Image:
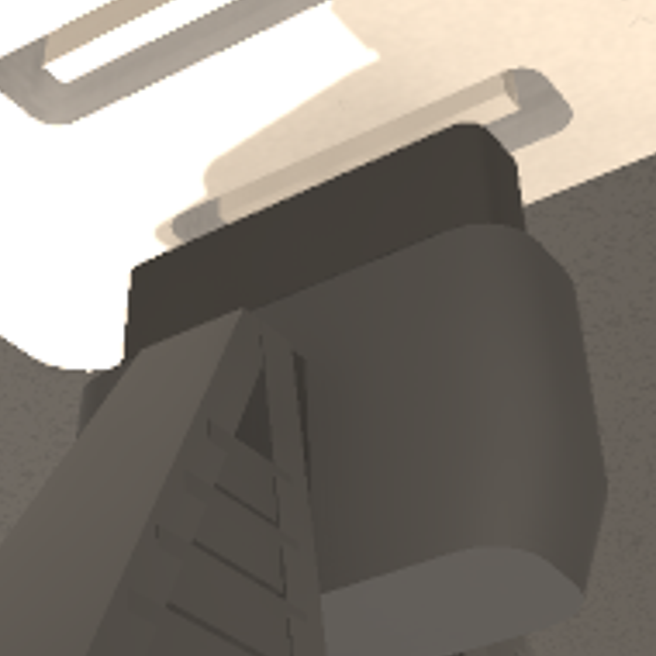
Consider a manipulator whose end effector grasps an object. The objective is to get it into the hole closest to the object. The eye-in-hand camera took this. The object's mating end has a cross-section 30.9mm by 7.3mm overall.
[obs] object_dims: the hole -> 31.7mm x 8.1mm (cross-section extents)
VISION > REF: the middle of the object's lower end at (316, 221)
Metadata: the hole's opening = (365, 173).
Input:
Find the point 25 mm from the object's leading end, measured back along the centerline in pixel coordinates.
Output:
(320, 545)
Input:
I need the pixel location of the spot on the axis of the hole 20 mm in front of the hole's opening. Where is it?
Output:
(383, 419)
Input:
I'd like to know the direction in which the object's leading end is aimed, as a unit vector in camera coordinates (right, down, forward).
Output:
[0.00, -0.67, 0.74]
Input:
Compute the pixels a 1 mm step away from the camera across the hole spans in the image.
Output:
8.5
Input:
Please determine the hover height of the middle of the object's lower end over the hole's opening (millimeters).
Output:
2.6 mm
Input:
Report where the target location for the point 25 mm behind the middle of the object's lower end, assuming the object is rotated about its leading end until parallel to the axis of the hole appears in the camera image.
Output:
(330, 551)
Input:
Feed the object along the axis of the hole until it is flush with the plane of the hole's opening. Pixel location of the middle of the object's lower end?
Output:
(315, 192)
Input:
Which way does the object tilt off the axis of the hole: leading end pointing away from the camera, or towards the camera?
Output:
Away
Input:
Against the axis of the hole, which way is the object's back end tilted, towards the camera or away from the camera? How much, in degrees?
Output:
Towards, 2°
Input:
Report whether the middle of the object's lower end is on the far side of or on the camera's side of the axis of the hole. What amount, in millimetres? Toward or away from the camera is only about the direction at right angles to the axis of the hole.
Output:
Far side, 1.9 mm
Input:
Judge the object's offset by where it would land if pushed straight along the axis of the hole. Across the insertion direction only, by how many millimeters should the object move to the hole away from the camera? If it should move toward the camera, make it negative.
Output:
-1.9 mm
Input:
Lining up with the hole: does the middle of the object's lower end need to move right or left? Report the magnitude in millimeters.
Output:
Right, 3.8 mm
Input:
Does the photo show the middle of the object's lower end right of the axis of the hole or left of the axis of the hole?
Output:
Left
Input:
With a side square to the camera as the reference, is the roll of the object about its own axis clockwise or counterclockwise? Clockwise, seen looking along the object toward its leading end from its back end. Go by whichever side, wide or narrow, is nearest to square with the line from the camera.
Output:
Counterclockwise
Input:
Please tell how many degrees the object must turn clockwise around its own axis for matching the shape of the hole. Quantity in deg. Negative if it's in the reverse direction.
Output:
1
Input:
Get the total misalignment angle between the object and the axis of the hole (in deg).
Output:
2°
